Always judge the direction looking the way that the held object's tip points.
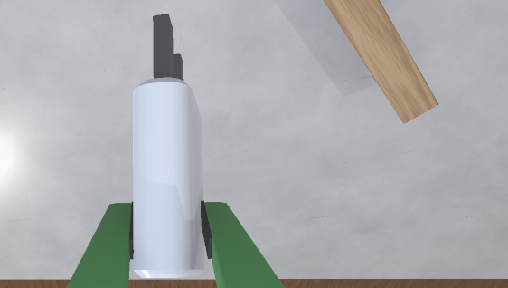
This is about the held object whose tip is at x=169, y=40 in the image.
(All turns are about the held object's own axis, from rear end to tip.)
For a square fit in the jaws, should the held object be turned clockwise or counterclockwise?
clockwise
